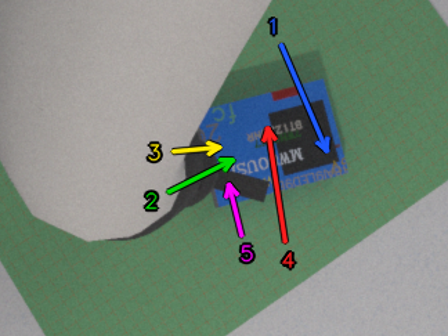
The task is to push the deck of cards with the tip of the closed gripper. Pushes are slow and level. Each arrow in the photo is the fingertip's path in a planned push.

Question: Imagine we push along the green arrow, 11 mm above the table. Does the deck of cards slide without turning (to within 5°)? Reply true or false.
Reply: true

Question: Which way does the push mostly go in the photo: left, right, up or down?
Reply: right

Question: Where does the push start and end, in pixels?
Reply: From (168, 191) to (232, 160)
